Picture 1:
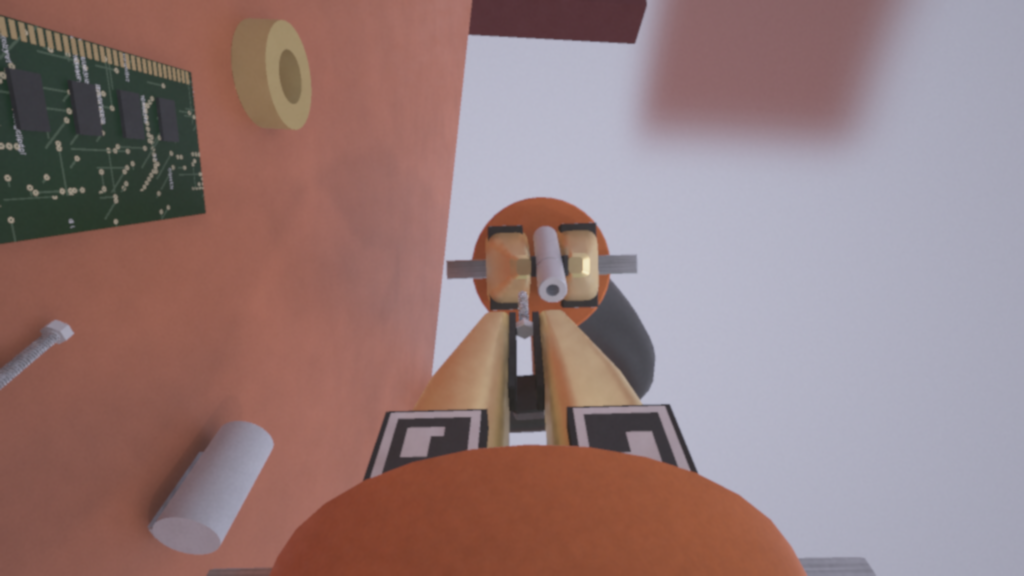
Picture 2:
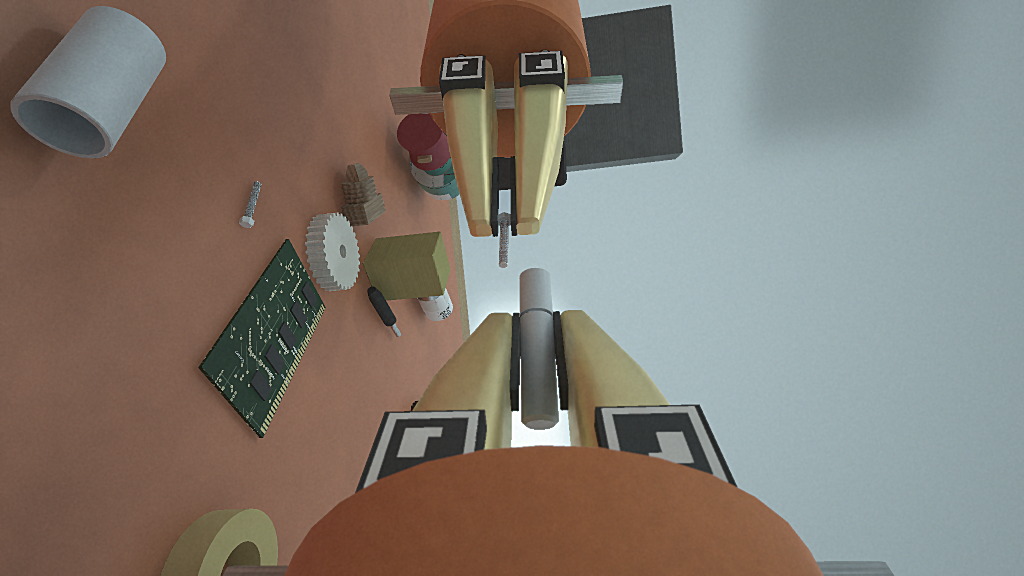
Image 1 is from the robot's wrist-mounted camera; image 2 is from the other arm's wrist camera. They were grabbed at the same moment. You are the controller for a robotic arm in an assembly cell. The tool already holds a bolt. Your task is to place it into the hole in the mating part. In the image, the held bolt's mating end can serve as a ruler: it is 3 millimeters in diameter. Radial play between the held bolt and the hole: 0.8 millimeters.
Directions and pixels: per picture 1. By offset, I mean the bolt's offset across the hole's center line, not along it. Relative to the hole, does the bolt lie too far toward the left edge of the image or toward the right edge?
It lies too far toward the left edge.
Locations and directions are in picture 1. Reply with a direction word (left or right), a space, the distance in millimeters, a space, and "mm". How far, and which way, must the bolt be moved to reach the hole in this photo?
right 9.9 mm
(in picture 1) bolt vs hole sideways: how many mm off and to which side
9.9 mm, left
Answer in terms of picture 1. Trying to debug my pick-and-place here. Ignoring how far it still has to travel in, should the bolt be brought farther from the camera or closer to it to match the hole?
Farther
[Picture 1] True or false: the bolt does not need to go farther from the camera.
False
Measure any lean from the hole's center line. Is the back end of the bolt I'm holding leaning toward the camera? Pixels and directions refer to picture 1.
Yes.
